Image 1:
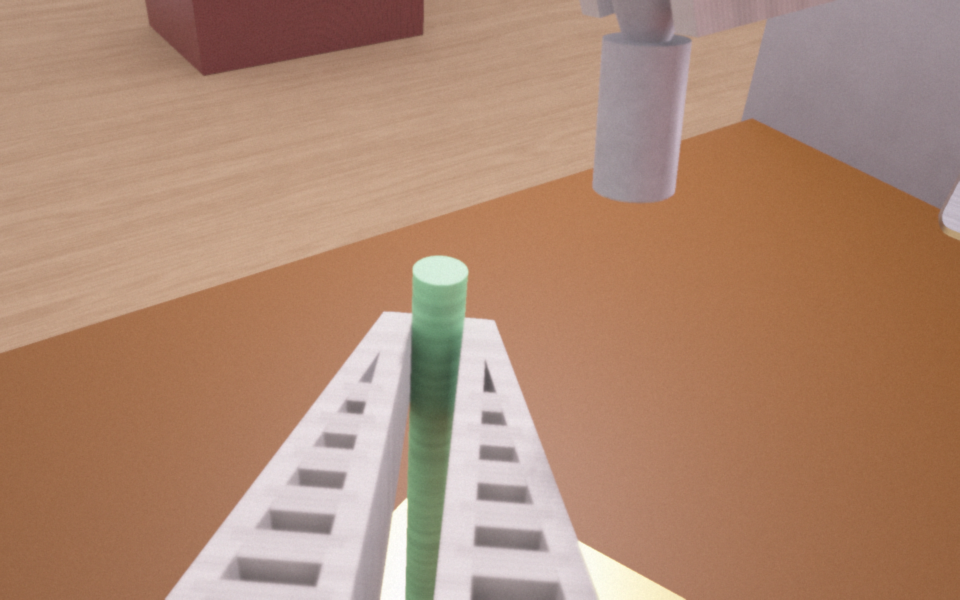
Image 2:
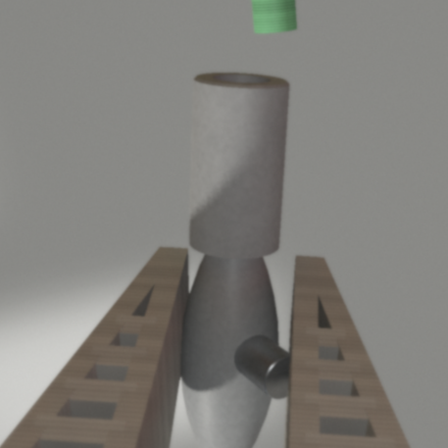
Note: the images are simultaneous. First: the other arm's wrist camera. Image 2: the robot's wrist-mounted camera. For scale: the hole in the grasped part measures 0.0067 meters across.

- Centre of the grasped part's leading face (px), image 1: (633, 190)
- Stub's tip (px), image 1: (440, 270)
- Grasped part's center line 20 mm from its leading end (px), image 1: (646, 37)
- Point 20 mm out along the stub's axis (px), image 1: (448, 106)
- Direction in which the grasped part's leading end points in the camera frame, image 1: [-0.01, 0.90, 0.45]
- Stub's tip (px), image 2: (275, 30)
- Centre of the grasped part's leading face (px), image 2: (241, 78)
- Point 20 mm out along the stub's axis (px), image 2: (286, 161)
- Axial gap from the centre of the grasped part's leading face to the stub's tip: 2.2 mm
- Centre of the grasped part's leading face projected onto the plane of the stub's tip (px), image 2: (240, 58)
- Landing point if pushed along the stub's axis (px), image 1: (630, 204)

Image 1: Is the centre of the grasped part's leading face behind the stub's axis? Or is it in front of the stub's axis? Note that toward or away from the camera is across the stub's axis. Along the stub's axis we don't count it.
Behind

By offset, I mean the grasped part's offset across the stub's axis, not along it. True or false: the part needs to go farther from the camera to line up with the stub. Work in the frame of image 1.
False

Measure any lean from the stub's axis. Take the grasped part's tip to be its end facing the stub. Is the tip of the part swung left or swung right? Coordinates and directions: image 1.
It's swung right.

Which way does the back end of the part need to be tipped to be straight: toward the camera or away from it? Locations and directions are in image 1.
The back end needs to be tipped toward the camera.

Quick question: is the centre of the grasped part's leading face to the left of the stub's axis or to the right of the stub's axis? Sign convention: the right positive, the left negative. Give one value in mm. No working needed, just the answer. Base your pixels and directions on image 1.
22.7

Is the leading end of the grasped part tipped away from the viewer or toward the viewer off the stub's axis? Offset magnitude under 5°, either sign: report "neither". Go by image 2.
neither

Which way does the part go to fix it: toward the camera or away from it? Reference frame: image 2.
Away from the camera, 31.6 mm.

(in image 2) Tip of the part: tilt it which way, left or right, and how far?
8° to the left

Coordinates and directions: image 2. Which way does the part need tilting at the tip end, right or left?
Left
